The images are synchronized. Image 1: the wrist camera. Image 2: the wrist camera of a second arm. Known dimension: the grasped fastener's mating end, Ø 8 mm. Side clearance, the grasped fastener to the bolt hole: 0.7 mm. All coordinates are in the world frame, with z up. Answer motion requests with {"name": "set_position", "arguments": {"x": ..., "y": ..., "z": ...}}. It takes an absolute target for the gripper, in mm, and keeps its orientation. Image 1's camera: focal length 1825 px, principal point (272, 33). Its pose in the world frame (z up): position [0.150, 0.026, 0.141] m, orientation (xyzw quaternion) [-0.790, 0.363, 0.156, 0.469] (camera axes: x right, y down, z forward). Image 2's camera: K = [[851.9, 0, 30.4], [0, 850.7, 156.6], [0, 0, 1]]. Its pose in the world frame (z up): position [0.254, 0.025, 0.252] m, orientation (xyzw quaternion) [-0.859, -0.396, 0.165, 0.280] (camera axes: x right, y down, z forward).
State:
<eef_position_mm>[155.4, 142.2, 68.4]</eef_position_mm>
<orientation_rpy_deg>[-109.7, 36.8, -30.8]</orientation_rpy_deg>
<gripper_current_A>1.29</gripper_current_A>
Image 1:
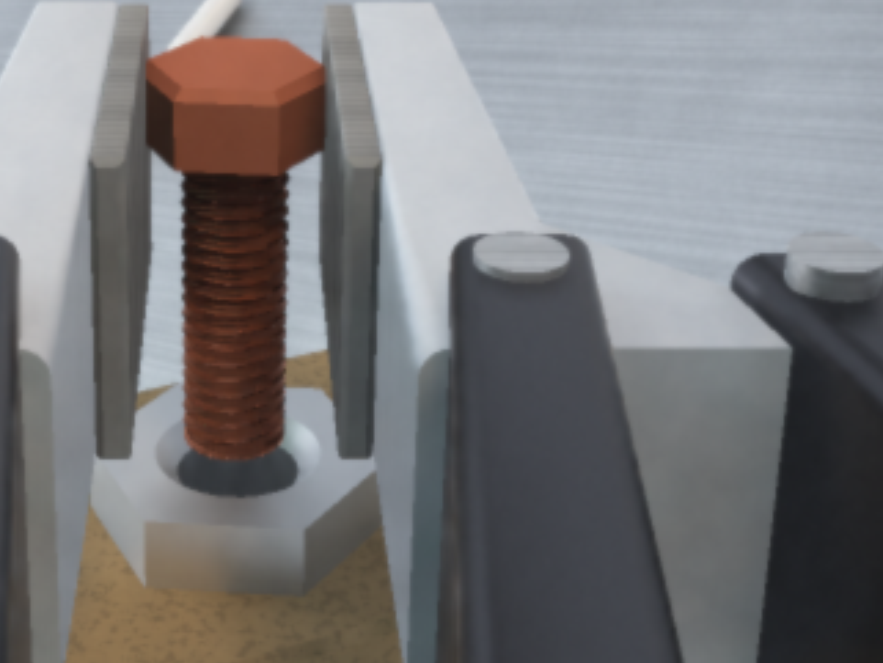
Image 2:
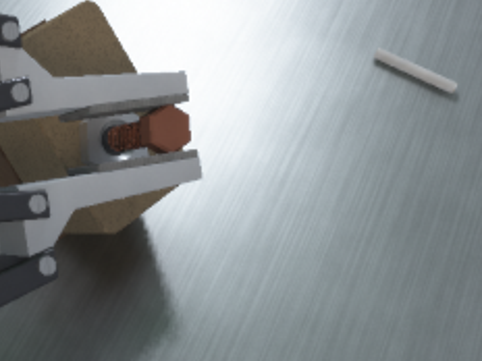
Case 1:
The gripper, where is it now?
[155.4, 142.2, 68.4]

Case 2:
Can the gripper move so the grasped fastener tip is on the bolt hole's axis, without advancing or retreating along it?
{"name": "set_position", "arguments": {"x": 155.7, "y": 142.5, "z": 68.1}}
